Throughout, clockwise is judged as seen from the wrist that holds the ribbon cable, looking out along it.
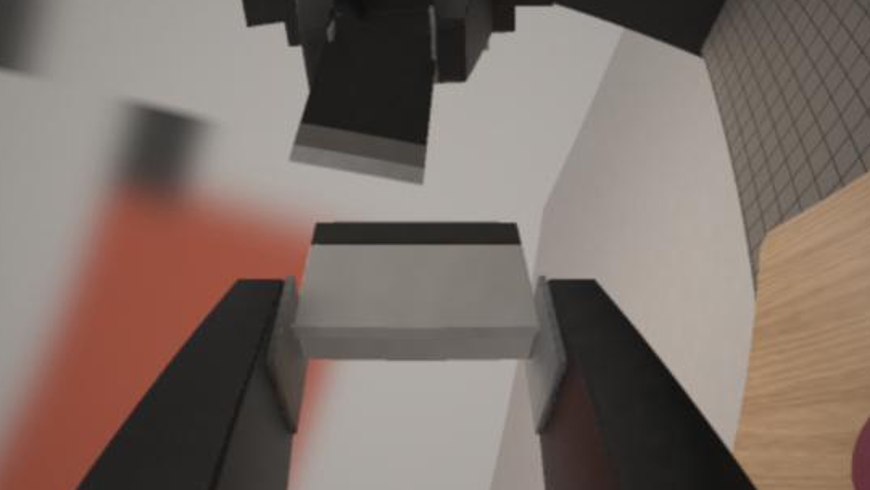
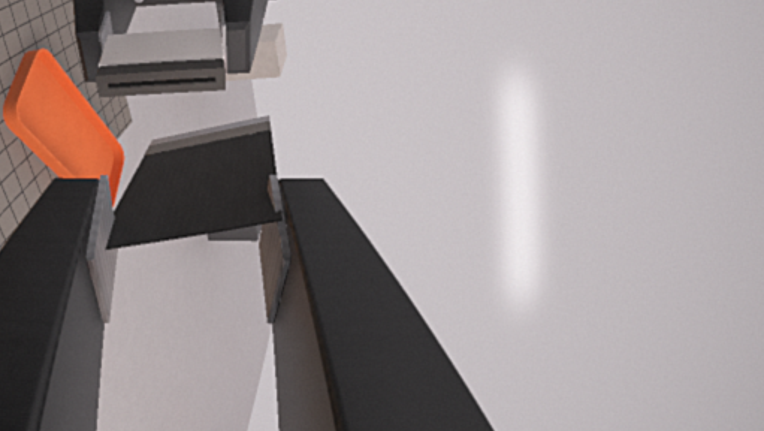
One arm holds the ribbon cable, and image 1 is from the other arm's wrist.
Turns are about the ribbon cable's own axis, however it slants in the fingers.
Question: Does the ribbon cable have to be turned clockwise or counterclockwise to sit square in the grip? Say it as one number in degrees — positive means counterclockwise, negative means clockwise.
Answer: -15
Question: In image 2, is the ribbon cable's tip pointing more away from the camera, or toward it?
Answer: away
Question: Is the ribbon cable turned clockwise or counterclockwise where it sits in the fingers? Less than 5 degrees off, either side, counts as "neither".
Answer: counterclockwise
